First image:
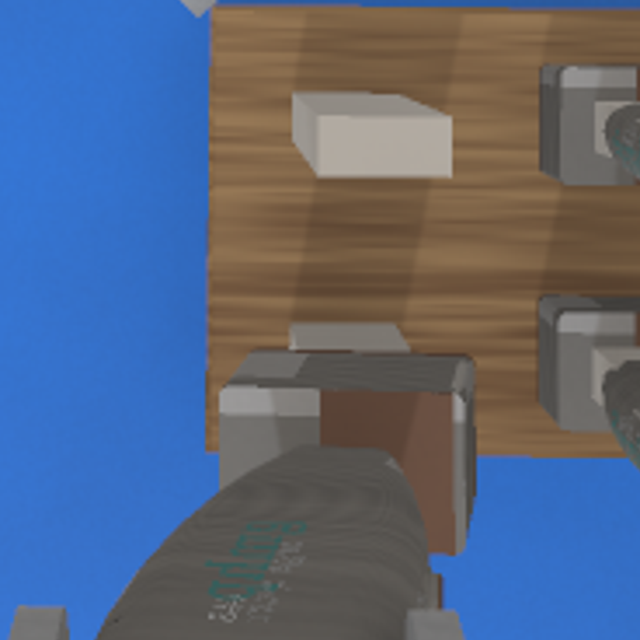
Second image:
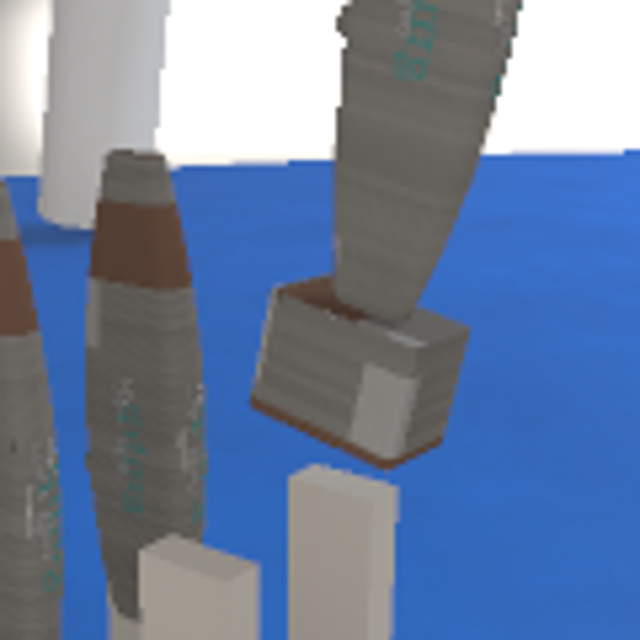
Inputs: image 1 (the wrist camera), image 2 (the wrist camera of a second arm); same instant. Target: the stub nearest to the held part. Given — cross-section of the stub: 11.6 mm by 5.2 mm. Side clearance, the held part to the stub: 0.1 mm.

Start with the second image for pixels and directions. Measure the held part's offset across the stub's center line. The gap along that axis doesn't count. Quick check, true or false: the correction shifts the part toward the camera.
False
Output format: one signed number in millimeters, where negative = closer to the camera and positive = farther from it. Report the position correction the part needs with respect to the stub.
4.0
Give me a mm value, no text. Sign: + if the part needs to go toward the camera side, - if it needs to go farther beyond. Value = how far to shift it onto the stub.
-4.0
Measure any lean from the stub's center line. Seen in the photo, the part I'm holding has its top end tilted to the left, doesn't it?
No
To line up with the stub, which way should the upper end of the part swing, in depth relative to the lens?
Away from the lens
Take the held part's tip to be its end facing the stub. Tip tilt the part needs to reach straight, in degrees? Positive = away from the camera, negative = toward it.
-3.6°
